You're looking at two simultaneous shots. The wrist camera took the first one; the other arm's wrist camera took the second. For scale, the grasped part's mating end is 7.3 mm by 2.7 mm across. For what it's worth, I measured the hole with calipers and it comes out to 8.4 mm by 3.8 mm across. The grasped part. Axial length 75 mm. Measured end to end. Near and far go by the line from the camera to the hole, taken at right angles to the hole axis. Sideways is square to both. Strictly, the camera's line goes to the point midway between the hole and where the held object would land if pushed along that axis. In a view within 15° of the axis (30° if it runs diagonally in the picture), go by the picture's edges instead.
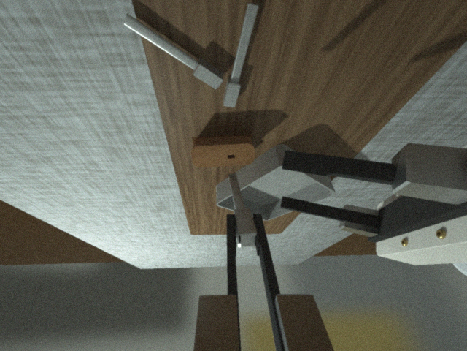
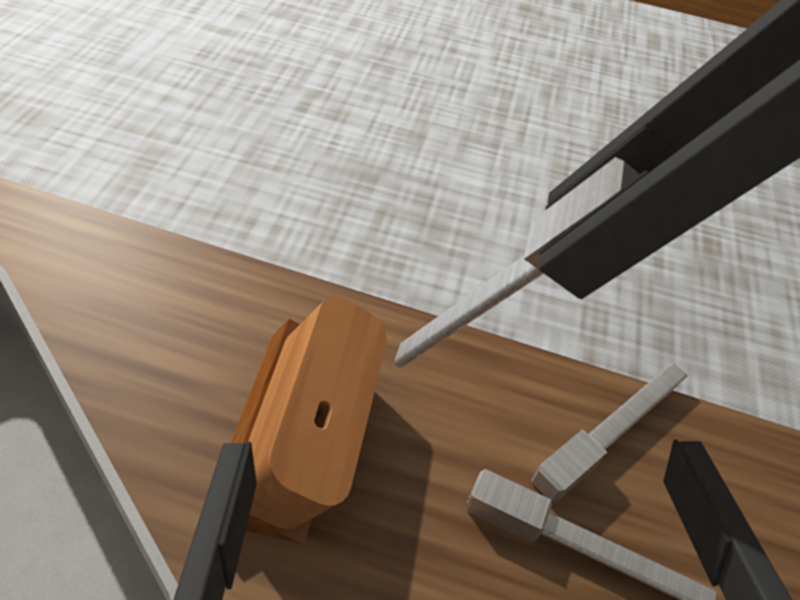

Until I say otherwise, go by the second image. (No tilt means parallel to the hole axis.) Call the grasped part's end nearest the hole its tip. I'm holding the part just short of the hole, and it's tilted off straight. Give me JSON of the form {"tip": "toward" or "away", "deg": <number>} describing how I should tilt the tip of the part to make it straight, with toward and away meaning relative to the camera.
{"tip": "toward", "deg": 5}
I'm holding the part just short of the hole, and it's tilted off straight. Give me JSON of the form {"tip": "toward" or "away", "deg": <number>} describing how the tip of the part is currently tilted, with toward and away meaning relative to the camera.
{"tip": "away", "deg": 5}
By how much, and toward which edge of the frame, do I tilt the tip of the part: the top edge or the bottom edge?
2° toward the bottom edge
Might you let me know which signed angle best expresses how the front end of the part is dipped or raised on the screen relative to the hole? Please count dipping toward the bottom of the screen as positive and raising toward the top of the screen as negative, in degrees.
-2°
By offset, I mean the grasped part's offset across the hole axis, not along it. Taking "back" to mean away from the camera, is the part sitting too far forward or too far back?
too far back
